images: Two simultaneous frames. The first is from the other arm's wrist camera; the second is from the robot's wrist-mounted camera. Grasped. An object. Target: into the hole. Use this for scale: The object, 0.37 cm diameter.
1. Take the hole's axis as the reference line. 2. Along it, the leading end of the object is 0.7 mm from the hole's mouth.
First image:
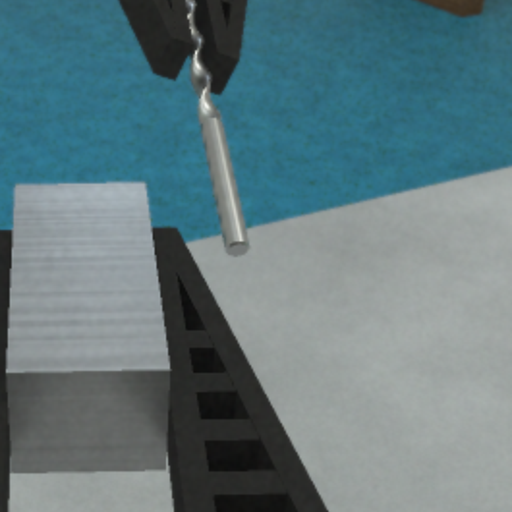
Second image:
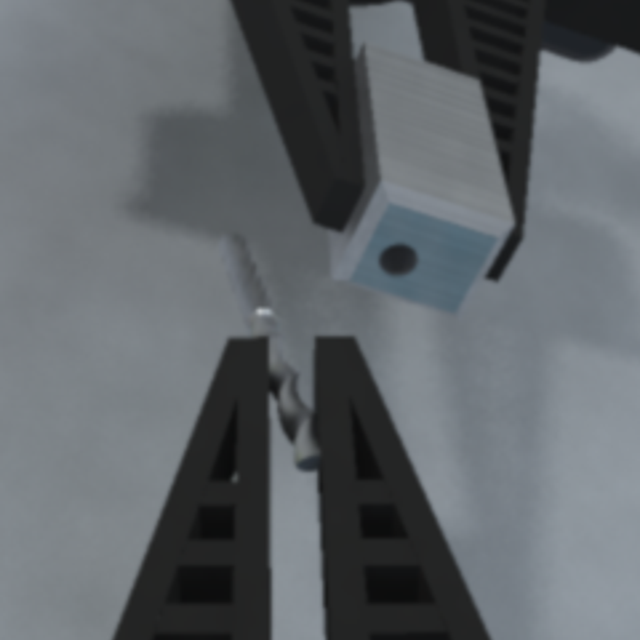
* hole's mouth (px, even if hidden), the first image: (100, 229)
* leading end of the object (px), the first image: (238, 250)
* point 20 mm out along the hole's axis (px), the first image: (95, 155)
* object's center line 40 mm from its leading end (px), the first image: (197, 60)
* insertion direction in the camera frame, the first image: [0.01, 0.52, -0.85]
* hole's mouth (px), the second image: (398, 260)
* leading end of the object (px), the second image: (232, 245)
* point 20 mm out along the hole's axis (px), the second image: (411, 362)
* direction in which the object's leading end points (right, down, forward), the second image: [-0.14, -0.32, 0.94]
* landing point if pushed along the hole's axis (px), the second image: (232, 242)
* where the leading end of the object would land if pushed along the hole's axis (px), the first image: (238, 253)

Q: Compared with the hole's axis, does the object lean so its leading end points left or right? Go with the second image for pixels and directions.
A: left

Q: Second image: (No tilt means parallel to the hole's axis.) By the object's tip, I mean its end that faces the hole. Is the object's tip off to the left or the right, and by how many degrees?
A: The left, 9°

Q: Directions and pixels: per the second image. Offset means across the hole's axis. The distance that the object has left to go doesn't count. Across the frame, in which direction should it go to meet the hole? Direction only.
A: right

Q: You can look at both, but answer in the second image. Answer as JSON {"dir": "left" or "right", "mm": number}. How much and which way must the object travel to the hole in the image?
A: {"dir": "right", "mm": 20.4}

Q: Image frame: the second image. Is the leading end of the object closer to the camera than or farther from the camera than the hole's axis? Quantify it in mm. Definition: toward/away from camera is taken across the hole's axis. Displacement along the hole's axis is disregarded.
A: closer, 4.0 mm

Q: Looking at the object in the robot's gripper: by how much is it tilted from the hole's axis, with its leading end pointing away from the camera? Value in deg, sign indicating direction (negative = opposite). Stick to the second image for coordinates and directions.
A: +14

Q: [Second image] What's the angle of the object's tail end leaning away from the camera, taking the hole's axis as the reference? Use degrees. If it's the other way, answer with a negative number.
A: -14
